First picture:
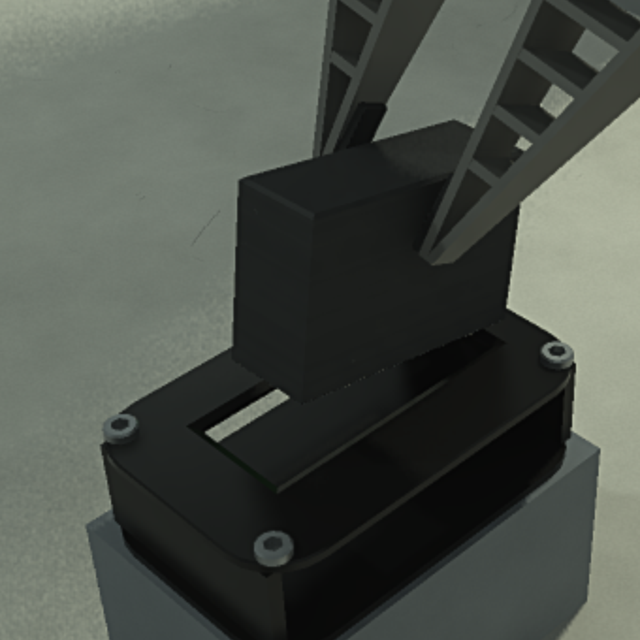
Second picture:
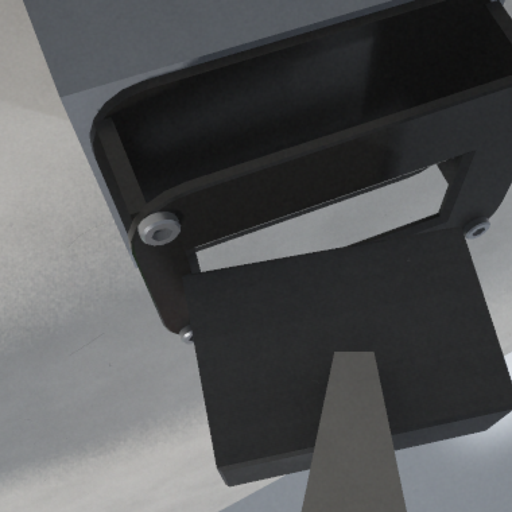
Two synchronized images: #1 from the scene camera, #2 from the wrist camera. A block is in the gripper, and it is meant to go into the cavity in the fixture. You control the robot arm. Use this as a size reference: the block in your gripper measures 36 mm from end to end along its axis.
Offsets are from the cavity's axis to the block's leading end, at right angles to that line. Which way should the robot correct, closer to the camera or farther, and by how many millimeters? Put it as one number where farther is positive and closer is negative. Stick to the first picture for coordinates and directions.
-3.4 mm
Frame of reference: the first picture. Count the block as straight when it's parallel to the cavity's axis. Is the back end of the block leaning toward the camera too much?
No
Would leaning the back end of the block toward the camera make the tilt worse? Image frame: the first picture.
No
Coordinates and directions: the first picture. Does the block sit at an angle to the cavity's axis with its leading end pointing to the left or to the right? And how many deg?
6.4° left
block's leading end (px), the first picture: (373, 341)
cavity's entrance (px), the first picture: (352, 383)
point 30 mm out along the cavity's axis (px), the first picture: (345, 249)
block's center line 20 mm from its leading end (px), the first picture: (382, 243)
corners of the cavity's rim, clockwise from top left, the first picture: (200, 426), (416, 296), (493, 343), (277, 483)
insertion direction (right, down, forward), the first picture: [-0.01, 0.78, 0.62]
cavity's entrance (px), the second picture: (333, 234)
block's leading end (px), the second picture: (321, 271)
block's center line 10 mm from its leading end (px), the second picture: (333, 318)
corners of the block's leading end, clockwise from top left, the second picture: (185, 274), (456, 226), (435, 268), (197, 312)
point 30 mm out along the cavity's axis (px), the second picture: (399, 365)
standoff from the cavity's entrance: 6.9 mm
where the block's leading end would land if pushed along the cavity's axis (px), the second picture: (307, 242)
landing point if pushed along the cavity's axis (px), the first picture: (375, 370)
